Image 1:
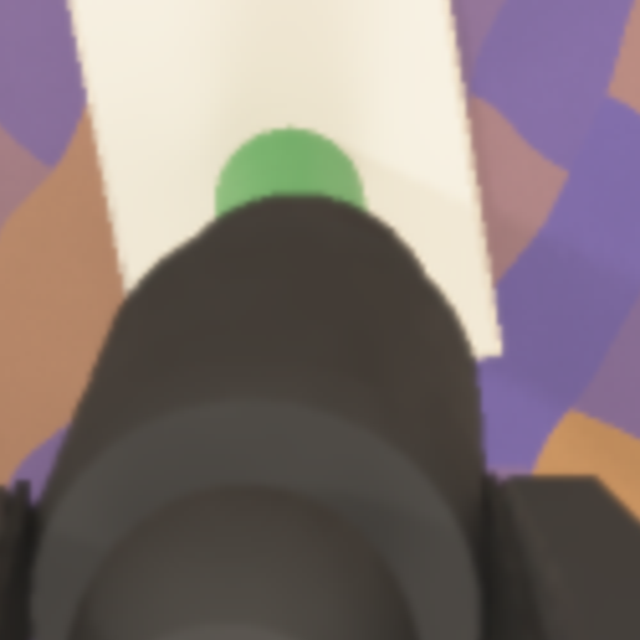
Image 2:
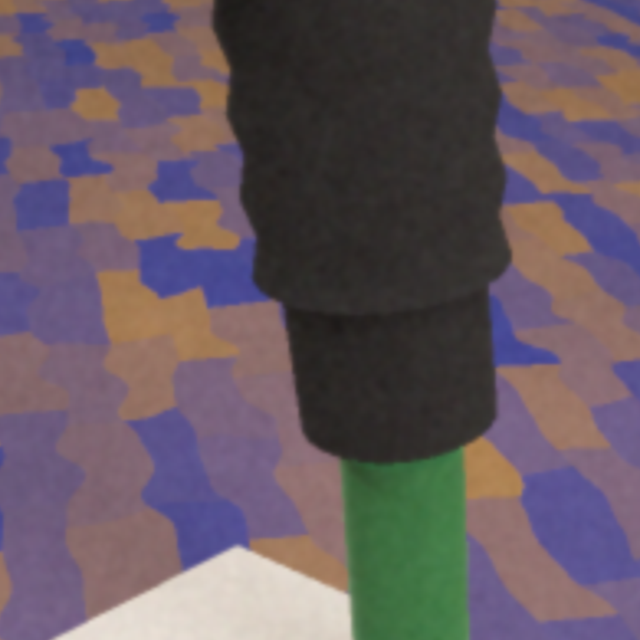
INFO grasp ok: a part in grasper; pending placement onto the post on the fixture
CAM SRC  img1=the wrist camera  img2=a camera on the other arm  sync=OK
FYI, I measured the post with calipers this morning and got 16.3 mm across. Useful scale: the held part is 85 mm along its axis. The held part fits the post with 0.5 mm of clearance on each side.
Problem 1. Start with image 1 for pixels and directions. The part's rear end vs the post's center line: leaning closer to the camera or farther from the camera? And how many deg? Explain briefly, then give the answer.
Leading end at [298, 329]
50 mm back along its center line: [267, 532]
If it were straight, that would be at [315, 535]
The difference has a component of 6.5 px closer to the camera
At about 13.43 px/mm, that's 6.5 / 13.43 = 0.5 mm
Its rear end leans asin(0.5 / 50) = 1° that way, so its leading end points farther from the camera
Answer: closer, 1°
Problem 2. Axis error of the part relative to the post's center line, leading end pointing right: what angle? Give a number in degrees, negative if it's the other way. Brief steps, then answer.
Leading end at [298, 329]
50 mm back along its center line: [267, 532]
If it were straight, that would be at [315, 535]
The difference has a component of 48.0 px left
At about 14.26 px/mm, that's 48.0 / 14.26 = 3.4 mm
Its rear end leans asin(3.4 / 50) = 4° that way, so its leading end points right
Answer: 4
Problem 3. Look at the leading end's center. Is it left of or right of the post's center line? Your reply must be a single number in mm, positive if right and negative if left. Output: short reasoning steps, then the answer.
Leading end at [298, 329], post at [298, 318]
Gap along the axis ≈ 3.7 mm
Pushed straight on, it lands at [297, 318]
Its miss has a component of 1.0 px left
Scale that way ≈ 10.98 px/mm
Offset = 1.0 / 10.98 = 0.1 mm
Answer: -0.1
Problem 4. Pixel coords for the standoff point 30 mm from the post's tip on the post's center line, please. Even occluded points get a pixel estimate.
[307, 425]
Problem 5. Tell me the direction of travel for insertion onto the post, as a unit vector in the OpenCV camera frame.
[-0.01, -0.28, 0.96]
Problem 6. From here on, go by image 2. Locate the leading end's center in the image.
[399, 417]
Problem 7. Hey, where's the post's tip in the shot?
[401, 443]
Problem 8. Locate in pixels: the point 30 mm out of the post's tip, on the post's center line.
[391, 215]
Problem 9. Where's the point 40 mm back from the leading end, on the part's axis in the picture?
[365, 103]
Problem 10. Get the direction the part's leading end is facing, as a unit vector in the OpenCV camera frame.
[0.04, 0.83, 0.55]
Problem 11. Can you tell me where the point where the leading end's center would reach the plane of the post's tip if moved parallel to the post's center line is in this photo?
[401, 443]
